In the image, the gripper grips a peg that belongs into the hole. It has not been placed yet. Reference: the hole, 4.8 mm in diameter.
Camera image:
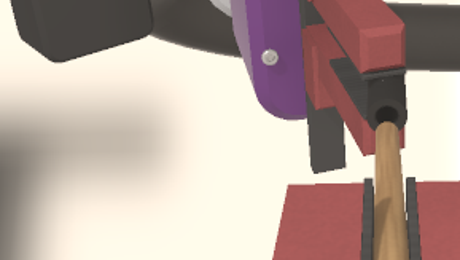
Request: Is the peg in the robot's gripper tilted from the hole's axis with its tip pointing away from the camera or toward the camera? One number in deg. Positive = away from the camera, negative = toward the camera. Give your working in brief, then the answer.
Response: If it were straight, the peg would be seen about 31° from end-on
It's seen about 18° from end-on
Its rear end leans 31 - 18 = 13° toward the camera, so its tip points away from the camera
=> 13

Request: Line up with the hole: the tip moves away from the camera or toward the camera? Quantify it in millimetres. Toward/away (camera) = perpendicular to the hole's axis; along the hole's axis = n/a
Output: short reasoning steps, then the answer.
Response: Tip at [387, 133], hole at [387, 117]
Gap along the axis ≈ 11.2 mm
Pushed straight in, it lands at [386, 105]
Its miss has a component of 12.0 px toward the camera
Scale that way ≈ 4.2 px/mm
Offset = 12.0 / 4.2 = 2.9 mm
=> Away, 2.9 mm
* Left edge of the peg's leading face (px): [375, 133]
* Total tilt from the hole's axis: 13°
